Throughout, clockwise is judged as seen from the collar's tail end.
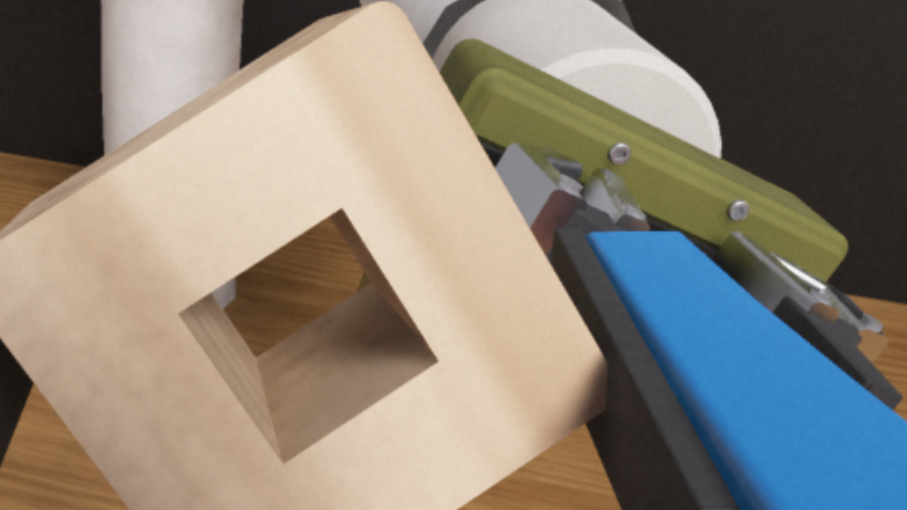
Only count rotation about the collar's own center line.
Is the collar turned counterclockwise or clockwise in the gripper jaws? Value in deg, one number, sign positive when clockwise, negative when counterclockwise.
-32
